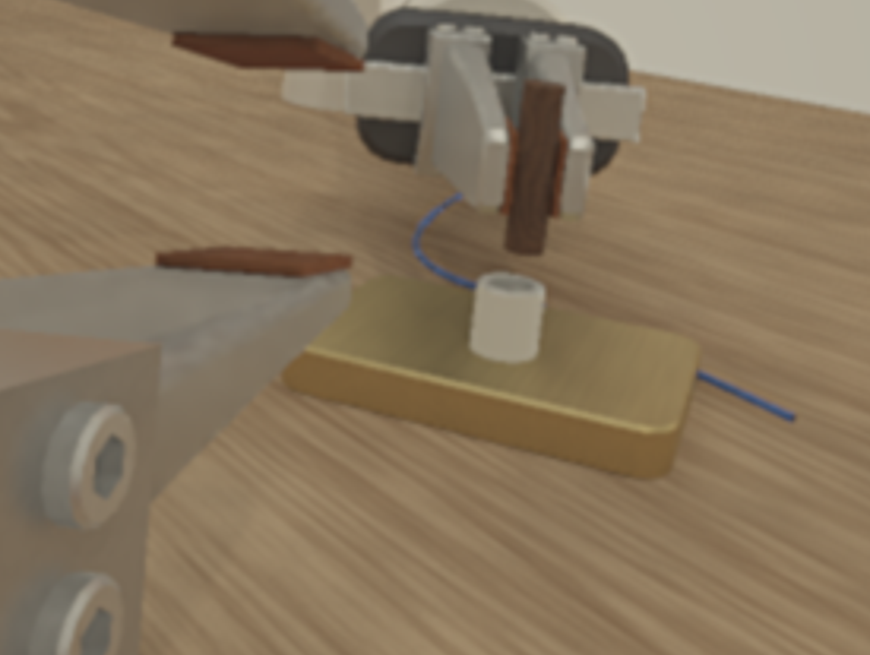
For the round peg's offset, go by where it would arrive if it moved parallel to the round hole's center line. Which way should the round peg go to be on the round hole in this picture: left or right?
left

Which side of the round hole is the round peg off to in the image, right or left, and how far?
Right, 2 mm

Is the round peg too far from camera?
No

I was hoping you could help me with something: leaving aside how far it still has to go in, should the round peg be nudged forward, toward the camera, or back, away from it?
back
